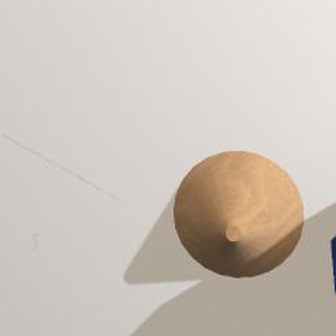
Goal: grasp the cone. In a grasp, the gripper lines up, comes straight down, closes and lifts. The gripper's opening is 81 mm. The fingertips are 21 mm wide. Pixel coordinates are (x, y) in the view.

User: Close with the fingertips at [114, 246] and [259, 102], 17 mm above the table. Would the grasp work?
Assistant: No.
